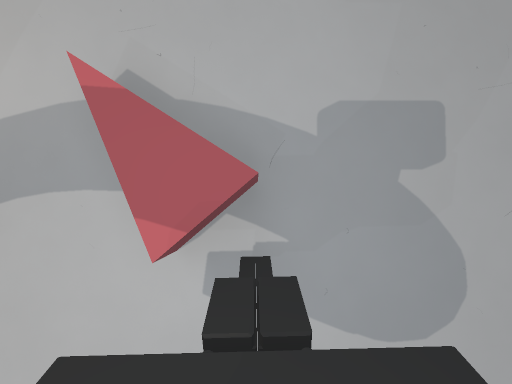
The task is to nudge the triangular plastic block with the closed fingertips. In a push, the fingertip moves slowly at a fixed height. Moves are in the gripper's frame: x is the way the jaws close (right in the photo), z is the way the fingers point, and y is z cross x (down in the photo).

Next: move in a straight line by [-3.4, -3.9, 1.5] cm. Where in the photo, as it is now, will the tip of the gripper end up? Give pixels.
[201, 201]

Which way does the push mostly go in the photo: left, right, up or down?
up

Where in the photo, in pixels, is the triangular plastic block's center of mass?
[170, 166]

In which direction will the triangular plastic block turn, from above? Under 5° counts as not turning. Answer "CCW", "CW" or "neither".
neither
